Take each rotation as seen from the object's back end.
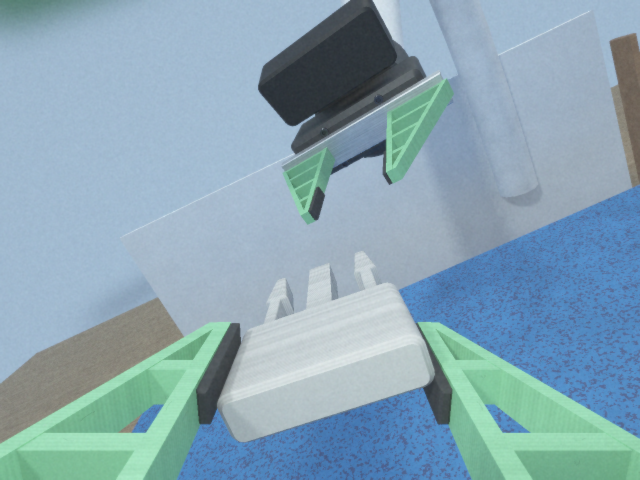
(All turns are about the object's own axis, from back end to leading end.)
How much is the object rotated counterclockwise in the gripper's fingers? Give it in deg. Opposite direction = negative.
+20
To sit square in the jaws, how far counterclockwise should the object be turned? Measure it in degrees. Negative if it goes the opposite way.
-20
